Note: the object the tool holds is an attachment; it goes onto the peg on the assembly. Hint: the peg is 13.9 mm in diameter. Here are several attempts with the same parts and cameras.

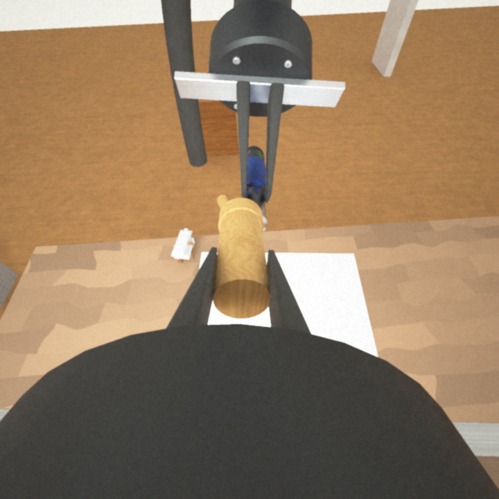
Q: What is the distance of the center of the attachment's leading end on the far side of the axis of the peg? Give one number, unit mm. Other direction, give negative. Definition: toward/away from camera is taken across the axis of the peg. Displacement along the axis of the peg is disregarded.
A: -6.7
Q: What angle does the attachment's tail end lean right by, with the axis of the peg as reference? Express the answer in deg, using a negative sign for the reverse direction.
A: 2
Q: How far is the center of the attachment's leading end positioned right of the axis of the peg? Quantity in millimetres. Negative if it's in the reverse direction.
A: -9.5
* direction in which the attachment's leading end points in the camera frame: [-0.03, -0.60, 0.80]

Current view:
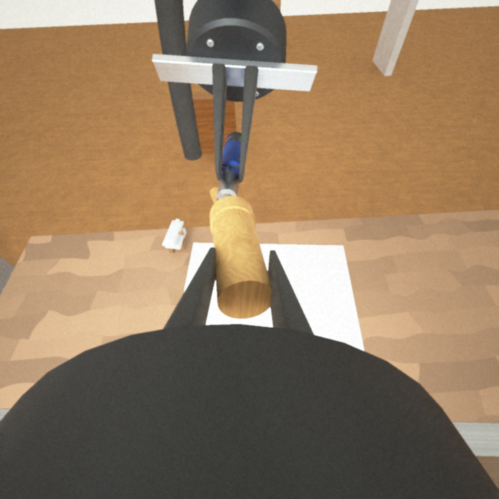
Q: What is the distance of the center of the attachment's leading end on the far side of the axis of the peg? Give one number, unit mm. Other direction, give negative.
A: 0.3
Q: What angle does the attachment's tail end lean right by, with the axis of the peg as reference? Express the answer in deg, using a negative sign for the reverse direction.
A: 9
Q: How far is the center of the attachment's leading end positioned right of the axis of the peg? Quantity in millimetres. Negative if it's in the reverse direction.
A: 4.2
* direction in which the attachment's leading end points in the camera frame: [-0.14, -0.62, 0.77]

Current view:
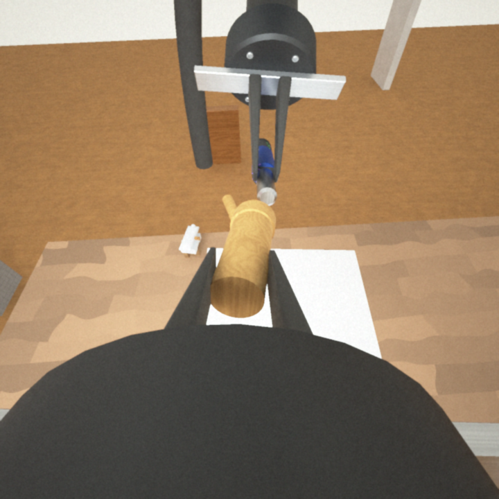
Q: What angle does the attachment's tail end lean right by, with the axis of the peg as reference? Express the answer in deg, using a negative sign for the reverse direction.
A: -7
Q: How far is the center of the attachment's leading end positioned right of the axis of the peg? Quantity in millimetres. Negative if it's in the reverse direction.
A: -9.1
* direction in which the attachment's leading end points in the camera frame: [0.13, -0.57, 0.81]

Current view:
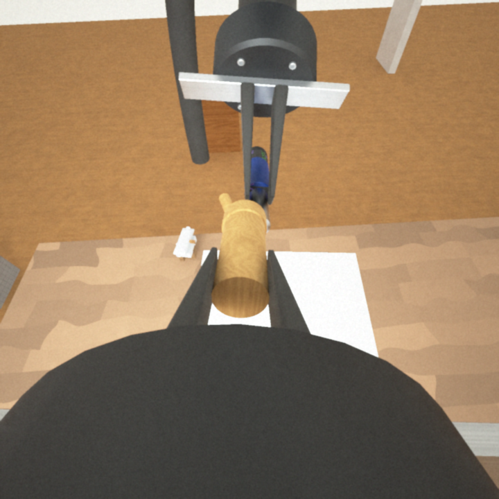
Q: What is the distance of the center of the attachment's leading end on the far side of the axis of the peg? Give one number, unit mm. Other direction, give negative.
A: -7.0
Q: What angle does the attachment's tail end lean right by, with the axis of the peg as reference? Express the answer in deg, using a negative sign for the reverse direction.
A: 0
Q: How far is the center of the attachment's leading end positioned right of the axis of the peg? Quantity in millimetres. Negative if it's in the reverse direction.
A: -9.0
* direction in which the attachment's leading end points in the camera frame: [0.01, -0.57, 0.82]

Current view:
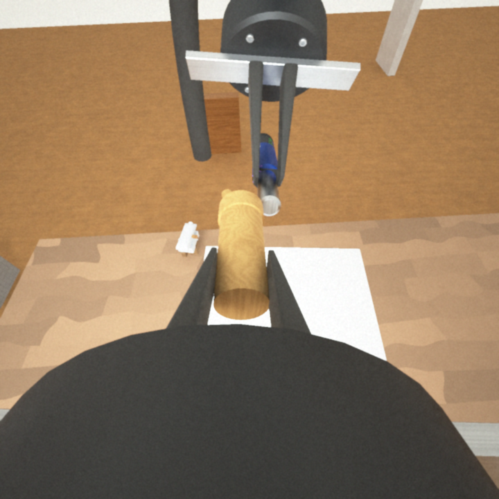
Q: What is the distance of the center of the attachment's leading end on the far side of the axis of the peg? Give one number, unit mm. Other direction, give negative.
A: -1.9
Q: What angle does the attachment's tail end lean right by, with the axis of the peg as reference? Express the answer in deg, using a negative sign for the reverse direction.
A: 2
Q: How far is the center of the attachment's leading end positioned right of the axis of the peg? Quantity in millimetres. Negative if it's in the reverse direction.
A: -17.0
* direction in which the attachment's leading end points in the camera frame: [-0.03, -0.71, 0.71]

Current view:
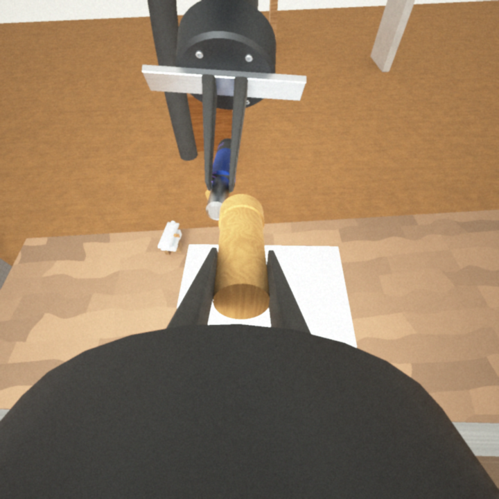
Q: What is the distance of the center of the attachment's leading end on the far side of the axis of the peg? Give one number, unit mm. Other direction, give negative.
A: -10.5
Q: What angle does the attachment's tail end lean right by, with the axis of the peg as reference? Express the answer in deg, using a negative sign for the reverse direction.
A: 2
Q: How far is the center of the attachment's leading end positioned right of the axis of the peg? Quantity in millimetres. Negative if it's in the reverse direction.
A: 15.8
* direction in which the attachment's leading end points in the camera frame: [-0.02, -0.65, 0.76]

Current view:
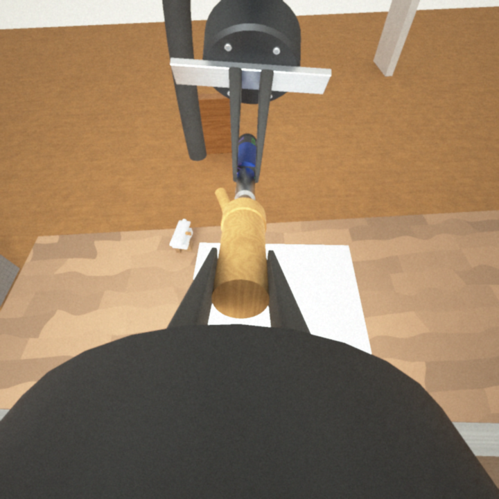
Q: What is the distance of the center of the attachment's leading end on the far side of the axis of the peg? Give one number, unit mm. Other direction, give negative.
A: 0.0
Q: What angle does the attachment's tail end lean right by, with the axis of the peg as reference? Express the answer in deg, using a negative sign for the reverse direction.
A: 0
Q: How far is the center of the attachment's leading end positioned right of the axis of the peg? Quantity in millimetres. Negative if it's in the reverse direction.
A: 0.0
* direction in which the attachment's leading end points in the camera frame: [0.01, -0.60, 0.80]

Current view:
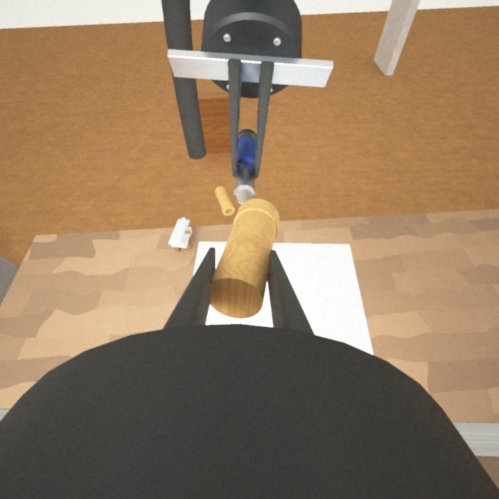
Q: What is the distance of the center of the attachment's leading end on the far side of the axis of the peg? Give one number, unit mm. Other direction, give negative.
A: 5.6
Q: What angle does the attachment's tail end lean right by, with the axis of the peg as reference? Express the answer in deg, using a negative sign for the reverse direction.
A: -9
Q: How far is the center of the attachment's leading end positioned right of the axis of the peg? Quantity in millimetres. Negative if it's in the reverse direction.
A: 8.6
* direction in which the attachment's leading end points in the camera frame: [0.17, -0.59, 0.79]
